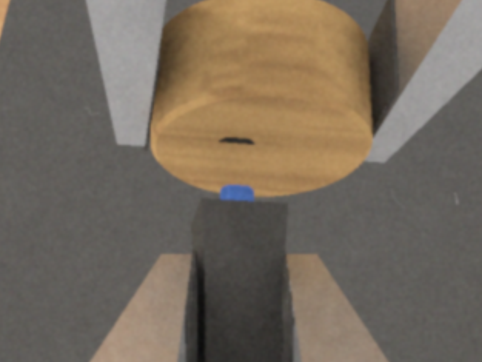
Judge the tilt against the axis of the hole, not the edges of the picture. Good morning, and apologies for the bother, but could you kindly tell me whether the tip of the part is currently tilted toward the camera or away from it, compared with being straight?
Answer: Toward
